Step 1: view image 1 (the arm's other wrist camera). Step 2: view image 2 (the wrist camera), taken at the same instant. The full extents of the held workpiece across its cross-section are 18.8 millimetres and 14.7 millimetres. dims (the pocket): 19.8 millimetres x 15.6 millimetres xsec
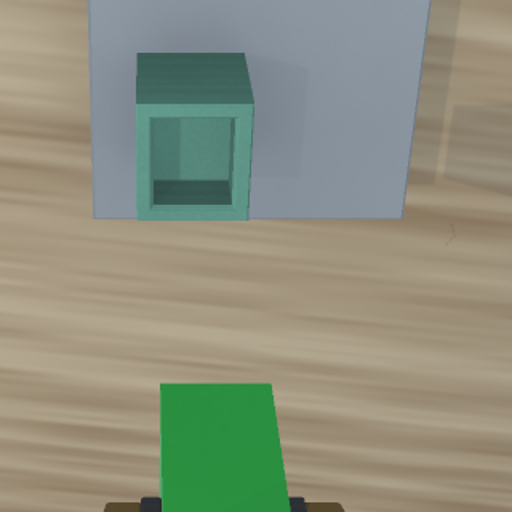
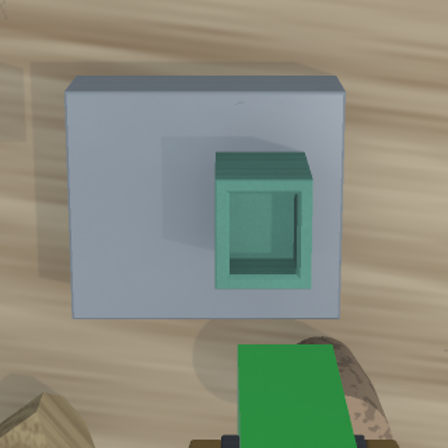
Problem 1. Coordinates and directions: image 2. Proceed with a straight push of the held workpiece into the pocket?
Yes. It's lined up and straight, so guide it straight in.
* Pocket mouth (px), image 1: (193, 165)
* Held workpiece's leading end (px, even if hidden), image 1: (213, 432)
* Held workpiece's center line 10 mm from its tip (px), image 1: (217, 490)
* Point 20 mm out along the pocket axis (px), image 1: (198, 223)
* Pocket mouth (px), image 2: (263, 235)
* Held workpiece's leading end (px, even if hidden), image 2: (283, 397)
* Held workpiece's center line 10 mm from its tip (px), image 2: (288, 434)
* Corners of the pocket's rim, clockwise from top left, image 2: (229, 194), (297, 194), (296, 275), (229, 275)
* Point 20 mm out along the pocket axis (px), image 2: (267, 270)
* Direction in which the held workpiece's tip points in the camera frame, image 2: [0.00, -0.19, 0.98]
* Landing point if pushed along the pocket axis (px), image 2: (264, 234)
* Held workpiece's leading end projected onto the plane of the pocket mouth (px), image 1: (192, 166)
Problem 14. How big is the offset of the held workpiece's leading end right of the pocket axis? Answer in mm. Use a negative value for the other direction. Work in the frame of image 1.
-0.3
